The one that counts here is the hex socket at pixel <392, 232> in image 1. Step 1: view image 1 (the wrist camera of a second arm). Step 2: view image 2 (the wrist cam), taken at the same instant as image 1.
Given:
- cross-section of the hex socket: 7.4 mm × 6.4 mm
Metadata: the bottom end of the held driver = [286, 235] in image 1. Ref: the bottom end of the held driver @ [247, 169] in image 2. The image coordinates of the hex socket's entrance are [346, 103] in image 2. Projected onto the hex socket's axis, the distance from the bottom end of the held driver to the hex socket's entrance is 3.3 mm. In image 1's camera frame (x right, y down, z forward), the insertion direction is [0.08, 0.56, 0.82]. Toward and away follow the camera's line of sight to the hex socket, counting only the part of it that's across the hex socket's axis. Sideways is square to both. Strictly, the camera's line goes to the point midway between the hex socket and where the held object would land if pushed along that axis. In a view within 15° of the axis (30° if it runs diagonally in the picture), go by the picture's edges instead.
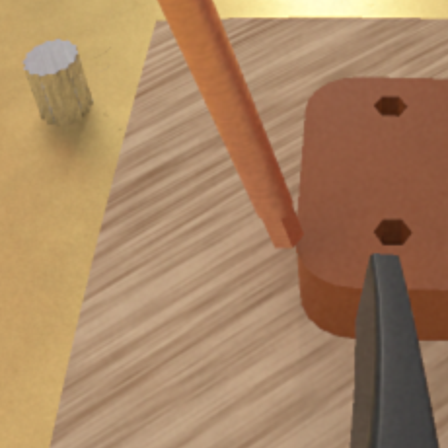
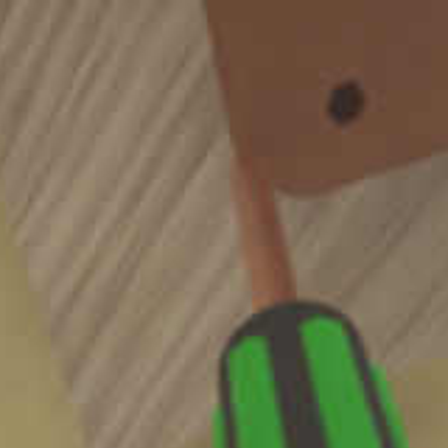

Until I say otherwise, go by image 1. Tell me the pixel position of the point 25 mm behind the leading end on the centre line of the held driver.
[251, 153]
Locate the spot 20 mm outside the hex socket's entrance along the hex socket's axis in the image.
[396, 157]
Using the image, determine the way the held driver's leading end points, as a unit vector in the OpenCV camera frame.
[0.25, 0.46, 0.85]
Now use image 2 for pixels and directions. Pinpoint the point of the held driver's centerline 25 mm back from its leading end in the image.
[259, 224]
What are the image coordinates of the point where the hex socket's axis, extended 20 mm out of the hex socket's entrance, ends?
[382, 118]
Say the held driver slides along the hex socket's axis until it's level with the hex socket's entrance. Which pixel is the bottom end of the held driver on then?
[244, 166]
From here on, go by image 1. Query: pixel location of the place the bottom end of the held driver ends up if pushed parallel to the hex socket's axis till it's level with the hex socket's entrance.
[287, 247]
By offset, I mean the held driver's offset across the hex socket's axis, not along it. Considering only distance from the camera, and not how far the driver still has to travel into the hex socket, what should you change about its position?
Move it farther from the camera
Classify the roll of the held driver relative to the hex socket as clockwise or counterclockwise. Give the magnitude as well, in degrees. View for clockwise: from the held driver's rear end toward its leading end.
5.9° clockwise
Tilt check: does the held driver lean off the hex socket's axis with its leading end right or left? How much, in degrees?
9.4° right
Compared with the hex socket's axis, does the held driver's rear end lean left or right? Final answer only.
left
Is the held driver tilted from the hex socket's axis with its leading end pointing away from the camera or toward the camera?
away
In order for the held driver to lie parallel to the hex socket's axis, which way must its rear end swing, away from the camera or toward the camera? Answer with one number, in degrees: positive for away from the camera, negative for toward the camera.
6.6
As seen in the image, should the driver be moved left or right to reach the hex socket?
Right
